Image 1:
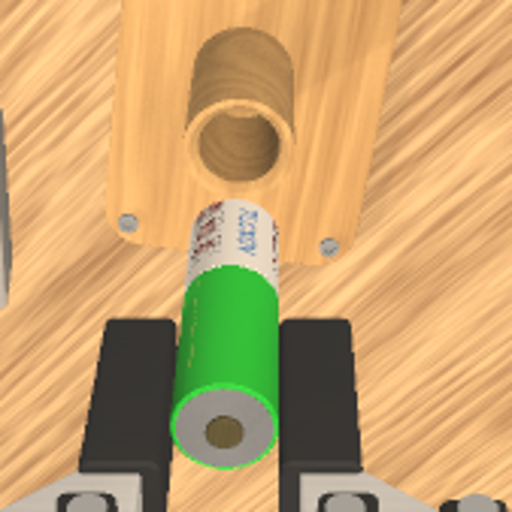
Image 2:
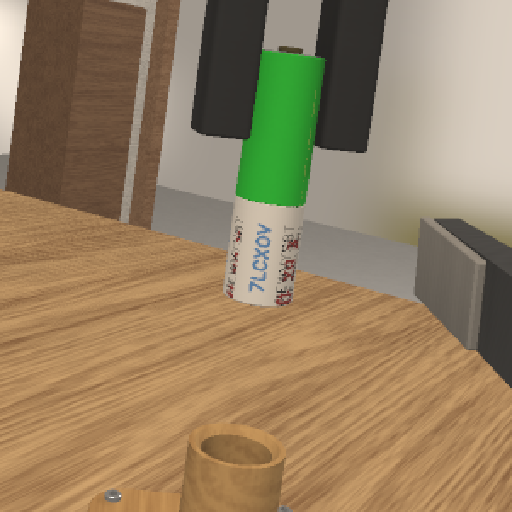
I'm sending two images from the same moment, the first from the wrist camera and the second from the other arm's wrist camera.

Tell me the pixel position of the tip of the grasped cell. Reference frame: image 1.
[234, 236]
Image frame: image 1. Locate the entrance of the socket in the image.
[238, 150]
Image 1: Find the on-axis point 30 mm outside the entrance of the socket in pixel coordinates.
[234, 233]
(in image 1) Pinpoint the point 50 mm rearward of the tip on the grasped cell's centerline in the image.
[224, 429]
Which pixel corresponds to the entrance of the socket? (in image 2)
[237, 444]
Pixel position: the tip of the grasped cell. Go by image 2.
[256, 297]
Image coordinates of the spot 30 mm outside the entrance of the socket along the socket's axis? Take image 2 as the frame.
[256, 301]
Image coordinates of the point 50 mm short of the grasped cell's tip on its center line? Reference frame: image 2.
[290, 53]
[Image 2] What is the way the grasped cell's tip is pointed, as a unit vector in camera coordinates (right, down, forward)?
[-0.13, 0.99, 0.05]
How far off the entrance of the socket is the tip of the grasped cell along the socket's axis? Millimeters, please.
30.9 mm
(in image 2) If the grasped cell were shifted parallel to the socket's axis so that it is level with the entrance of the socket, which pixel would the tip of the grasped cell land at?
[236, 444]
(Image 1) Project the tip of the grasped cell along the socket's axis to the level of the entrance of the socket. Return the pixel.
[239, 150]
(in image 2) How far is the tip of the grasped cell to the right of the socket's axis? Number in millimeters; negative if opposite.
-0.1
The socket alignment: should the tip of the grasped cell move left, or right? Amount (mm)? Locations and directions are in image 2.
right, 0.1 mm
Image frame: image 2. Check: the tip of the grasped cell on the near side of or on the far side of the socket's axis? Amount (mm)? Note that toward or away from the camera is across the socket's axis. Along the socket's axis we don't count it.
0.0 mm
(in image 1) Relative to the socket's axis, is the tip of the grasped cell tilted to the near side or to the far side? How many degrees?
0°
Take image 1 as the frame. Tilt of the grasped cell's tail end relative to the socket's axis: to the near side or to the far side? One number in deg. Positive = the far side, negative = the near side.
0
